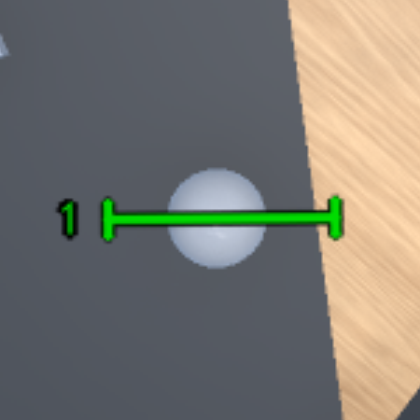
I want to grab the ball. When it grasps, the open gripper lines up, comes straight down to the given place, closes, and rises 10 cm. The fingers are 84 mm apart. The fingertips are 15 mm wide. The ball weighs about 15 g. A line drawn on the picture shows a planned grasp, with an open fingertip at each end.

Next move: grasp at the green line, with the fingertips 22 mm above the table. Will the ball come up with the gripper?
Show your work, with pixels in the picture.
Open fingertips: (108, 219) and (335, 217)
Way in: clear.
The fingers overlap it by 15 mm from their tips.
Width at the pads: 34 mm
Once gripped, the pads press on it about 10° from head-on.
Weight: about 15 g
Center of mass: (217, 218), 1 mm horizontally from the middle of where it's gripped
The pads can hold that.
Answer: Yes
